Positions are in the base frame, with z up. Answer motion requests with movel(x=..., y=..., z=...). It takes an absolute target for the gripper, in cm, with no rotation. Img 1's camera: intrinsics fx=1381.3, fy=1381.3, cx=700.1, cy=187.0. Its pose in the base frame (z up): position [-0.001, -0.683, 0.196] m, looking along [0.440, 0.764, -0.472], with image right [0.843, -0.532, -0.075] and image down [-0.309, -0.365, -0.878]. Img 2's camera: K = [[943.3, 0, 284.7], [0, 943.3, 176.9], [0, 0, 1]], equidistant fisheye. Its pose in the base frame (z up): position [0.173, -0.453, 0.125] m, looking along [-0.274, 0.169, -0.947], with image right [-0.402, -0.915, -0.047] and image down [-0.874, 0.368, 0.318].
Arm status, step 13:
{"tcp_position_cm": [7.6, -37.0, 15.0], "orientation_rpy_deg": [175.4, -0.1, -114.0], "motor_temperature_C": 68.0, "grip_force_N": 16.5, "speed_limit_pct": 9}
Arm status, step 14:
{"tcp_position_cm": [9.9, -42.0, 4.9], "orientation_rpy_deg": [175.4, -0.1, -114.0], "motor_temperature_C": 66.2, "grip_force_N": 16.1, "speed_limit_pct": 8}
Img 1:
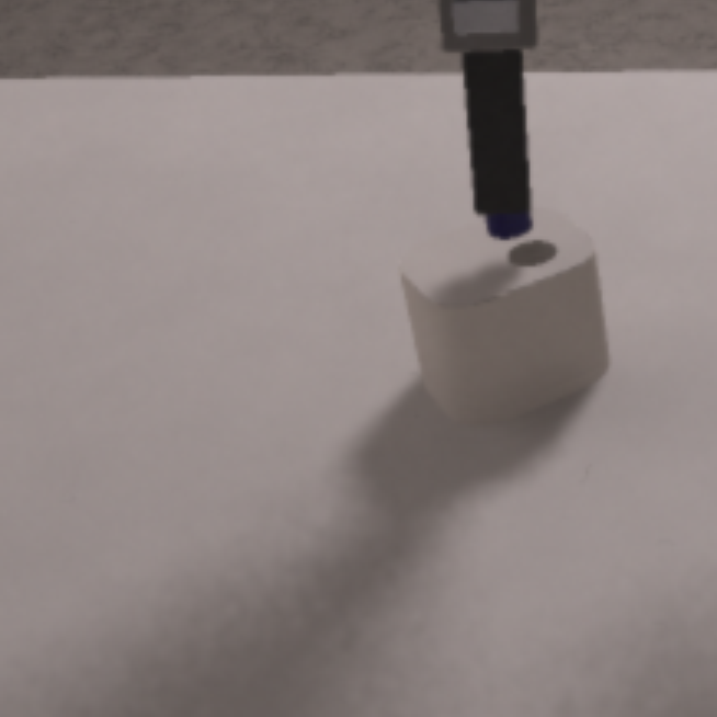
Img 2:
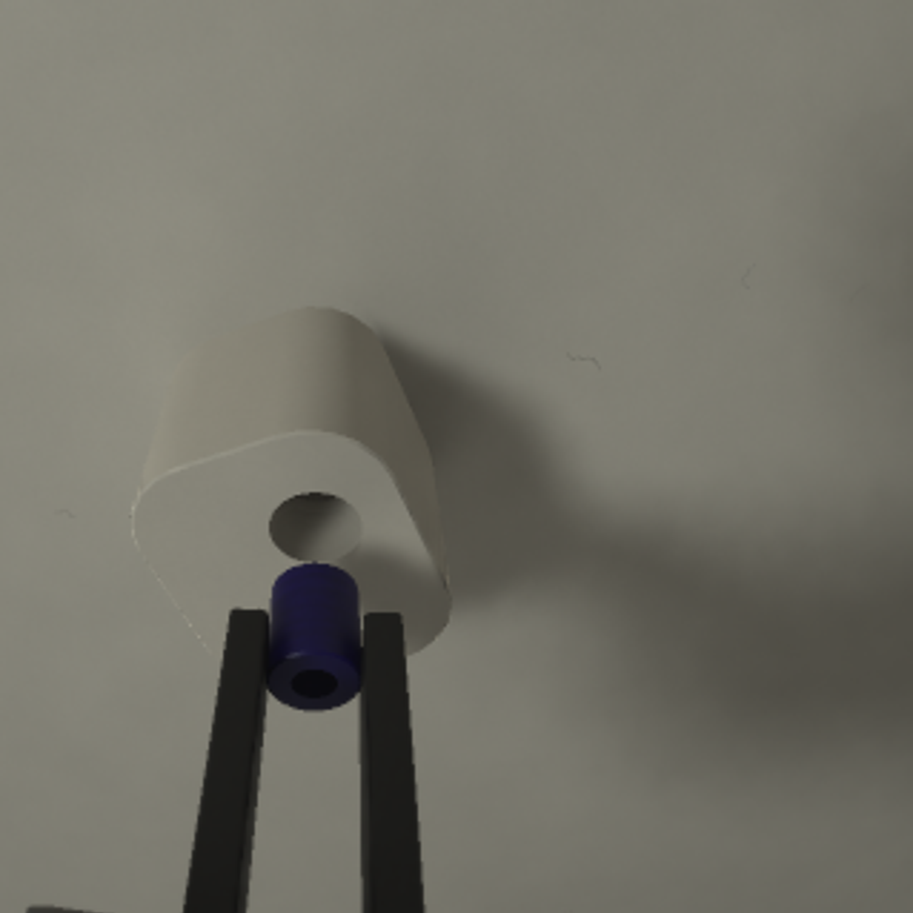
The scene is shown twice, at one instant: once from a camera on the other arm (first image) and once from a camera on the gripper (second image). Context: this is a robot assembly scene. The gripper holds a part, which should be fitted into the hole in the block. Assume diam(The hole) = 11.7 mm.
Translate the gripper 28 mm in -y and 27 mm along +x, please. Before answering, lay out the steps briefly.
Now at [9.9, -42.0, 4.9]
Move by [2.7, -2.8, 0.0]
x: 9.9 + 2.7 = 12.6
y: -42.0 - 2.8 = -44.8
z: 4.9 + 0.0 = 4.9
=> movel(x=12.6, y=-44.8, z=4.9)
